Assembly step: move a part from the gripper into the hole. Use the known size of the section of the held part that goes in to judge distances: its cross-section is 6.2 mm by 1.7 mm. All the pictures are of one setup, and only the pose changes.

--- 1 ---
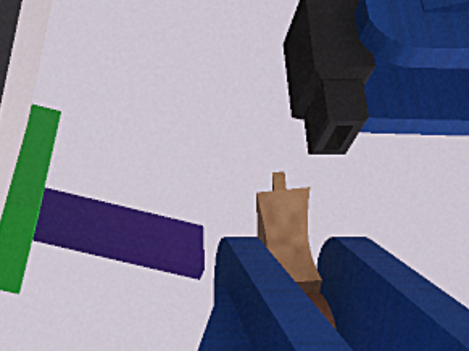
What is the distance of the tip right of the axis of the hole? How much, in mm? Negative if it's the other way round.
-9.3

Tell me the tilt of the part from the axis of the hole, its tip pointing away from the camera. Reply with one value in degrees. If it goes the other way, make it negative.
0

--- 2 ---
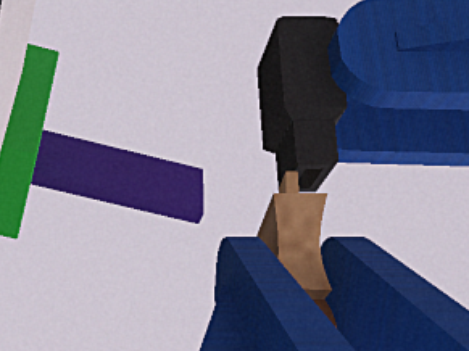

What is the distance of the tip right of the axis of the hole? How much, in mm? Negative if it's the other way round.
-2.8

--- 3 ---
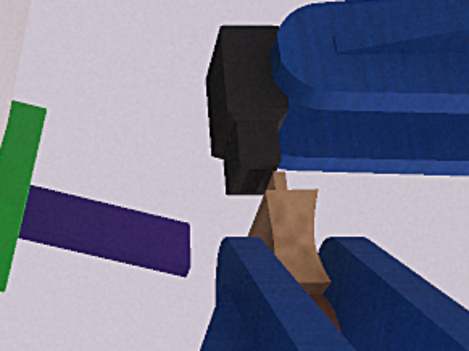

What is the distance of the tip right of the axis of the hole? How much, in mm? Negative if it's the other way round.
3.2

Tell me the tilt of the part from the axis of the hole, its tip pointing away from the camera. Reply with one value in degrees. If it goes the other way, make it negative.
0

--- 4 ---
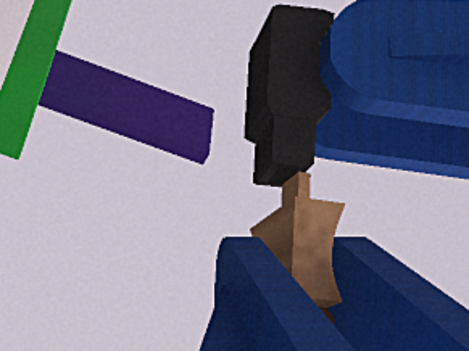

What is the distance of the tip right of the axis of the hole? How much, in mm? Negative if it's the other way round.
2.0

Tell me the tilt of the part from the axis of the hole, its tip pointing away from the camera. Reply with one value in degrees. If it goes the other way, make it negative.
0

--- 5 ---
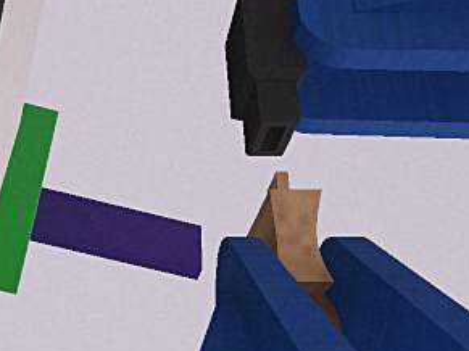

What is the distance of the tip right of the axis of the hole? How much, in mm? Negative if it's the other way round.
0.0

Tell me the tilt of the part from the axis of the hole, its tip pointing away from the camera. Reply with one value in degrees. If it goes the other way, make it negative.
0

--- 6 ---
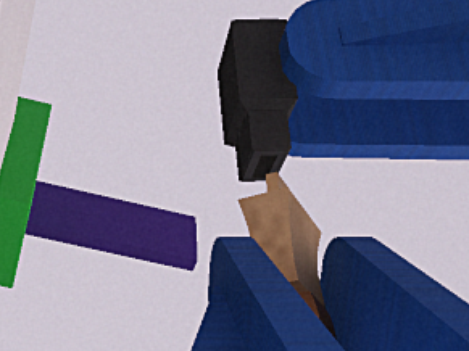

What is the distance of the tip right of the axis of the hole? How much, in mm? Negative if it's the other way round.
1.7

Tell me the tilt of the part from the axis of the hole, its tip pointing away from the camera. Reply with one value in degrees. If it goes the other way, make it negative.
1

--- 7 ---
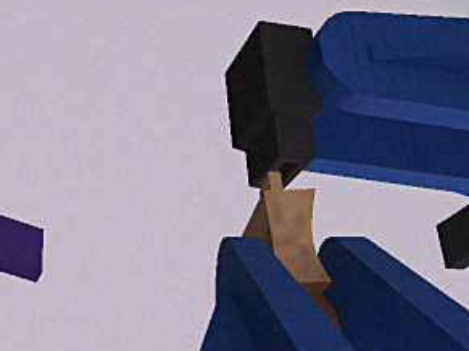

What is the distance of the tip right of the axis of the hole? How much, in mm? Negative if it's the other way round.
-1.9

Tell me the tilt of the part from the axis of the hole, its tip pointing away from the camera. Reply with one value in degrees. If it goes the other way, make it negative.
-1

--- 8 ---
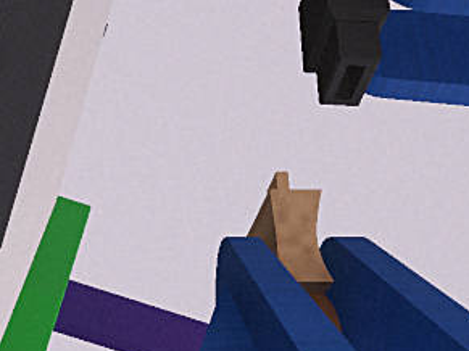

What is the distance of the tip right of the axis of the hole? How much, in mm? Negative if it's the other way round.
-11.4

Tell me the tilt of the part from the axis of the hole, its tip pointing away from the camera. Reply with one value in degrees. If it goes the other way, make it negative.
-8
